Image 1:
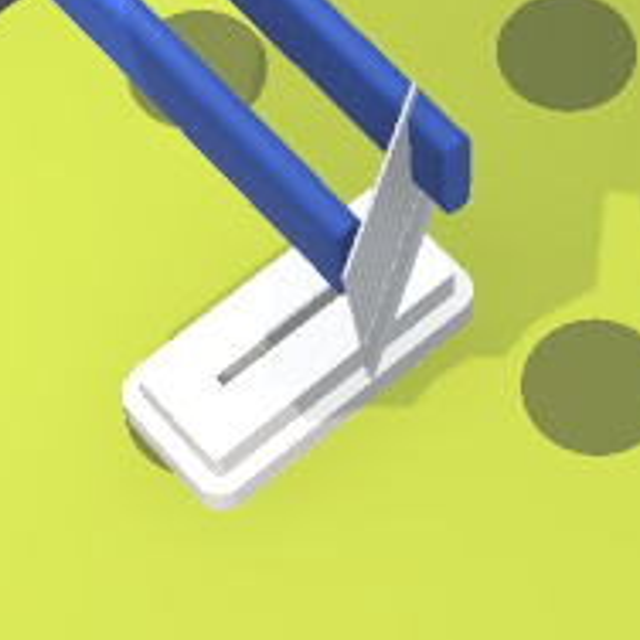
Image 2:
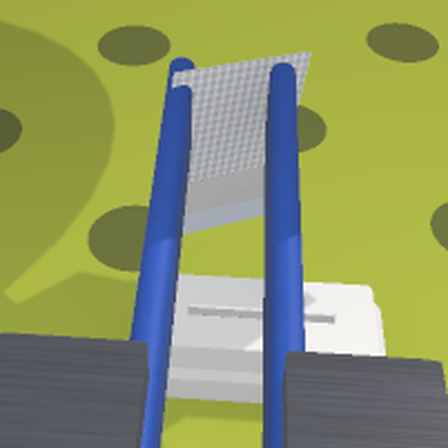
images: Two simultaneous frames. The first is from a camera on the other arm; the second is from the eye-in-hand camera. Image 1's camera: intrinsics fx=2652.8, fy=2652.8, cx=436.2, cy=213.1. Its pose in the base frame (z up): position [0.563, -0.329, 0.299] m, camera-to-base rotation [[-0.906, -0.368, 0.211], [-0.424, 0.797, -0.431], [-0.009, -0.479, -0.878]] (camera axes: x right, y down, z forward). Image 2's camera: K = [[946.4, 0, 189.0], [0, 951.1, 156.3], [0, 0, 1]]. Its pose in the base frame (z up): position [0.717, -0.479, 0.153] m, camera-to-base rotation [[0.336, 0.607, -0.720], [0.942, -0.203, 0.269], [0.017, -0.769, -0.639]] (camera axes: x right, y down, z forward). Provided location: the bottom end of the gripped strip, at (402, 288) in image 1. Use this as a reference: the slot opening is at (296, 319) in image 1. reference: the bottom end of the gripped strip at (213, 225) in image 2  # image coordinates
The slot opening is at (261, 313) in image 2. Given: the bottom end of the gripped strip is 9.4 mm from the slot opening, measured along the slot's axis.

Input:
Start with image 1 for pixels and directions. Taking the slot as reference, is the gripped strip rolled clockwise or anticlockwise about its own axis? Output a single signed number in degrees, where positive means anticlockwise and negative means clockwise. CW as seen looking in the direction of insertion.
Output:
30

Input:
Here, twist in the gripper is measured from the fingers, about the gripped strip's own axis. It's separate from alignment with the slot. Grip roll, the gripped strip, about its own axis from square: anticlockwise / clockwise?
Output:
Anticlockwise

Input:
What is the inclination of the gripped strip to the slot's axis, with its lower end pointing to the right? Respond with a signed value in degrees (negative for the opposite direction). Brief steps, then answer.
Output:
Lower end at (402, 288)
20 mm back along its center line: (387, 214)
If it were straight, that would be at (398, 194)
The difference has a component of 13.0 px to the left
At about 10.31 px/mm, that's 13.0 / 10.31 = 1.3 mm
Its rear end leans asin(1.3 / 20) = 4° that way, so its lower end points to the right
So: 4

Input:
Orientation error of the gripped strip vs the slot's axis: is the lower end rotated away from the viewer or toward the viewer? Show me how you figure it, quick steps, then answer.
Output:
If it were straight, the gripped strip would be seen about 27° from end-on
It's seen about 21° from end-on
Its rear end leans 27 - 21 = 6° toward the viewer, so its lower end points away from the viewer
So: Away

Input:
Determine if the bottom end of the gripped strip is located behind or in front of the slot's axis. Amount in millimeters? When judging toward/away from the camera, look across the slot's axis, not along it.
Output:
2.1 mm in front

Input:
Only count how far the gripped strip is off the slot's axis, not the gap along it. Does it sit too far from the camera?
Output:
No.
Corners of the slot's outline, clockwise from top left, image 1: (215, 375), (368, 256), (377, 264), (223, 384)
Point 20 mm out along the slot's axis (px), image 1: (285, 231)
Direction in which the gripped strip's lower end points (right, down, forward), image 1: [0.06, 0.38, 0.92]
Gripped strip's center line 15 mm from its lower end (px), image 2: (228, 146)
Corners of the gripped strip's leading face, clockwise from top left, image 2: (151, 238), (269, 210), (271, 213), (152, 241)
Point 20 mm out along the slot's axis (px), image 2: (270, 215)
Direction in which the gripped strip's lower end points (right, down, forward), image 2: [-0.13, 0.79, 0.61]
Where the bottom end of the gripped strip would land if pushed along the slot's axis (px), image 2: (211, 269)
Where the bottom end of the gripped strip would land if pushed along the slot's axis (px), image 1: (404, 328)
